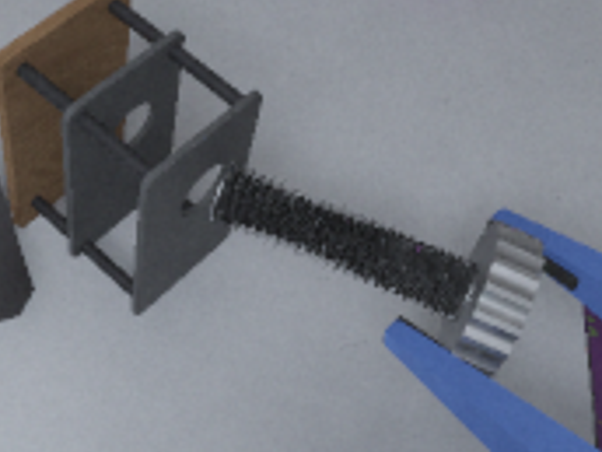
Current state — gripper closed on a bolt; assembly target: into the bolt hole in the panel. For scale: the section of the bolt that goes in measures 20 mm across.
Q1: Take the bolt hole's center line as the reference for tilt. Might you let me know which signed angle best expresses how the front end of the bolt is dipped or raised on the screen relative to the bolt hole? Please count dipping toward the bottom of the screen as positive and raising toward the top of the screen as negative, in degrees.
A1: +19°

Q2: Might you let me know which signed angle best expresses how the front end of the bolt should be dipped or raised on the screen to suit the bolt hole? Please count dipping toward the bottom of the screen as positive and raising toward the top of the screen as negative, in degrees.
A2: -19°

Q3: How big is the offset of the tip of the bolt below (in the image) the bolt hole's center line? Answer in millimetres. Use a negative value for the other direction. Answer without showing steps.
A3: -3.3

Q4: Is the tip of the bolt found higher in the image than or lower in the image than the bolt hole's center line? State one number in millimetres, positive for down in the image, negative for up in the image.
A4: -3.3

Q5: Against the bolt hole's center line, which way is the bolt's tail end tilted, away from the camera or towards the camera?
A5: Away

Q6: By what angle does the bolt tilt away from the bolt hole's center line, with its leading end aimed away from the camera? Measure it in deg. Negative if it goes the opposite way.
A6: -12

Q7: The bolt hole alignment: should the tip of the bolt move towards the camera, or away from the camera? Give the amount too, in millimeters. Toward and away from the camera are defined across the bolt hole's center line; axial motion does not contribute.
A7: Can't tell exactly from this view: somewhere between 6.0 mm towards and 8.0 mm away. I'd look again from closer, or from another side.
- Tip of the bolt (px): [219, 189]
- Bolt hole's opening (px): [204, 190]
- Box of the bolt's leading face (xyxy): [208, 161, 230, 217]
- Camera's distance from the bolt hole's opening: 29.7 cm
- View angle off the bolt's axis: 85°
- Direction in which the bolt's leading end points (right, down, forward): [-0.92, -0.38, 0.08]
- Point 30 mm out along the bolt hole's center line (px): [278, 254]
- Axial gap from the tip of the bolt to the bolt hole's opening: 3.5 mm
